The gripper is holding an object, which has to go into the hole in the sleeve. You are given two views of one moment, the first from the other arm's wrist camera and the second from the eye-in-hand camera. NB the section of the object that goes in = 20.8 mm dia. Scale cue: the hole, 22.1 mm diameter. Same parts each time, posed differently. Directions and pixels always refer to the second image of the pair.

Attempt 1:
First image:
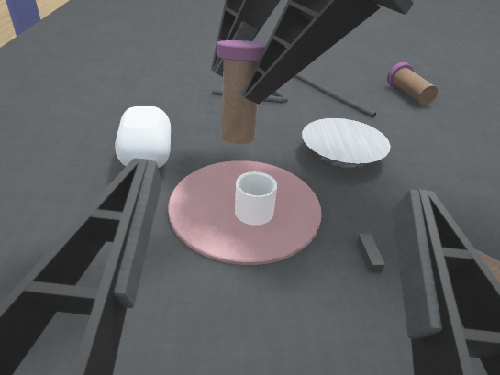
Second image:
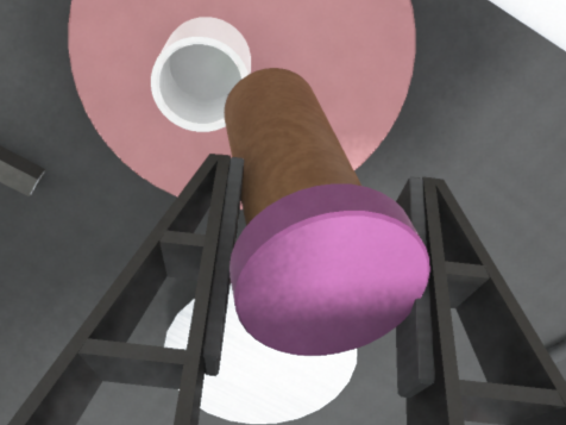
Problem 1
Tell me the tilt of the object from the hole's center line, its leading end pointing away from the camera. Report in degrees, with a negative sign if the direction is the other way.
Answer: -6
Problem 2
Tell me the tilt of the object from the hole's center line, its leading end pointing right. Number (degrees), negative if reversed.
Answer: -9
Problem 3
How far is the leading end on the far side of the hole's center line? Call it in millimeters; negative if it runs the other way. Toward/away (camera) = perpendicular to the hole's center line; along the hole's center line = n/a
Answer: -5.0

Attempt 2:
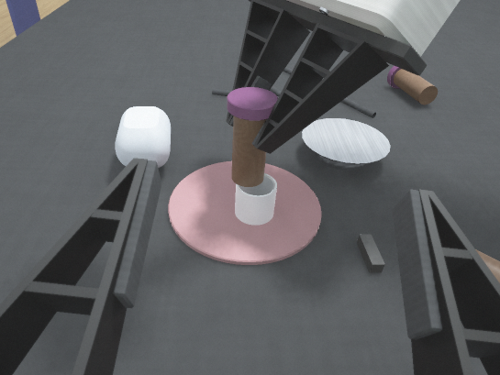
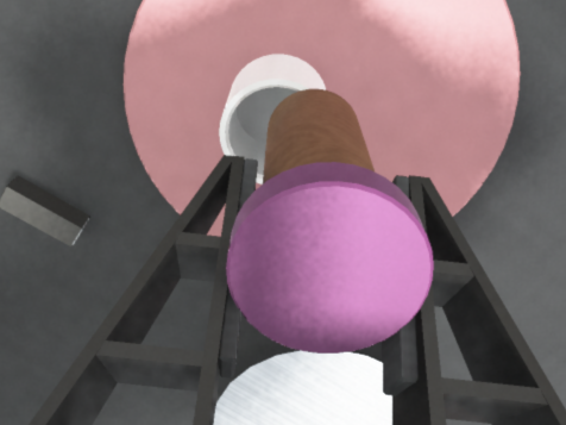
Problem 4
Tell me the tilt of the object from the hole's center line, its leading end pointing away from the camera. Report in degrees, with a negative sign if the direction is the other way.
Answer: 0
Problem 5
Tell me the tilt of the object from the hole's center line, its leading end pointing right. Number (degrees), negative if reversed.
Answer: 0
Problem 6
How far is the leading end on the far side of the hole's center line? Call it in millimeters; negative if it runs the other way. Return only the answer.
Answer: -0.3

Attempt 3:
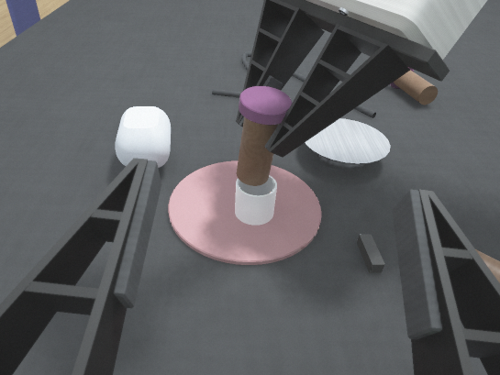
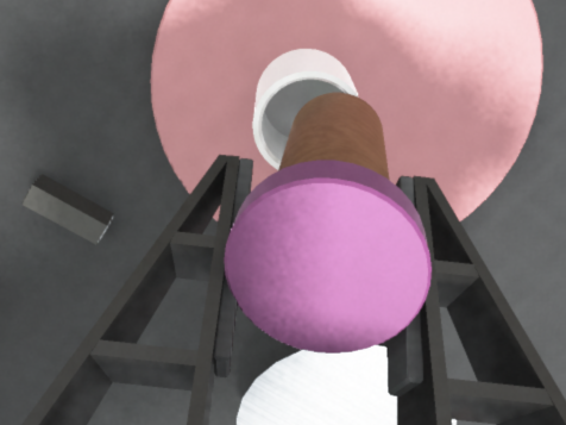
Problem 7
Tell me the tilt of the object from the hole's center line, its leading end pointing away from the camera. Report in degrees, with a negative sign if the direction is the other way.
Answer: 2
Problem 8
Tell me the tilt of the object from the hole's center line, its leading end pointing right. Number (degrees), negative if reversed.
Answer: 7
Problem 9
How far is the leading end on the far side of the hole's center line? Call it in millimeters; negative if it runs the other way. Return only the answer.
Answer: 2.8

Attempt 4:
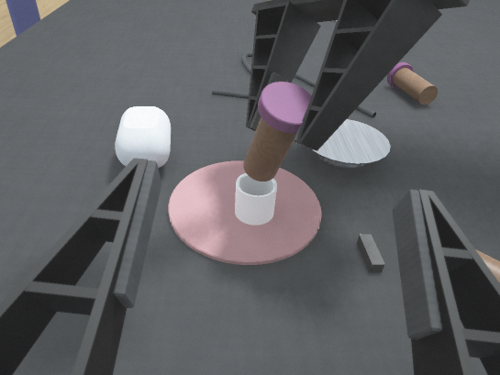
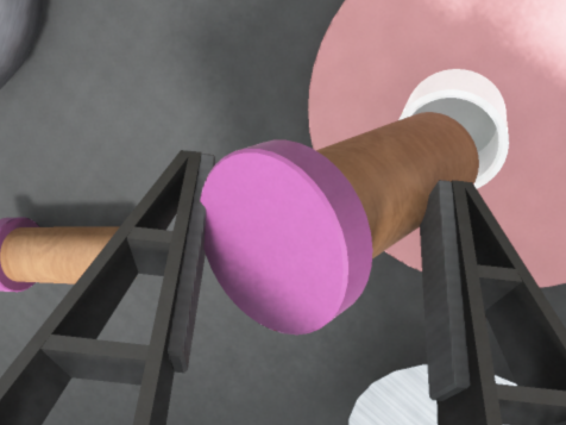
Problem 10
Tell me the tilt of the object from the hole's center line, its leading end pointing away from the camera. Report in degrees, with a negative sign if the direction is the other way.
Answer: 1
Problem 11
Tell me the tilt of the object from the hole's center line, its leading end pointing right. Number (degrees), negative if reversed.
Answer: 21
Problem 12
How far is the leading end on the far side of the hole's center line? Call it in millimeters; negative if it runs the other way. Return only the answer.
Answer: -0.6

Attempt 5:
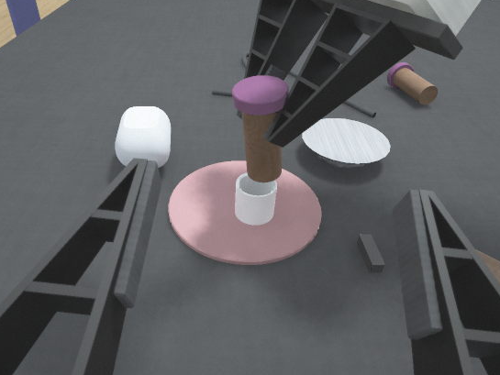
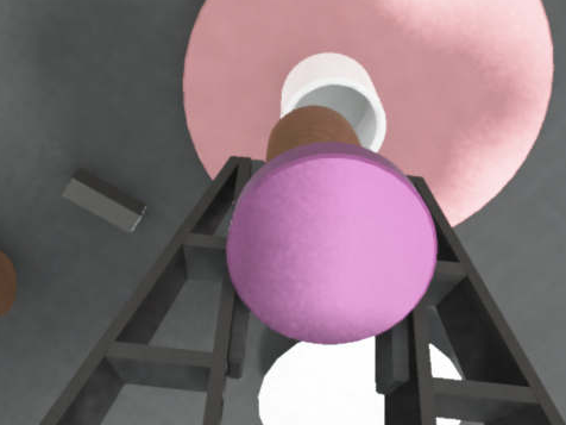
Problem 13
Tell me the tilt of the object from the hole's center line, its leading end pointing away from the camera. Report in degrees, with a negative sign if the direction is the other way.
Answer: 8
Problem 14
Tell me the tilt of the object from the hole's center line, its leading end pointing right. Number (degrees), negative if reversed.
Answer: -2
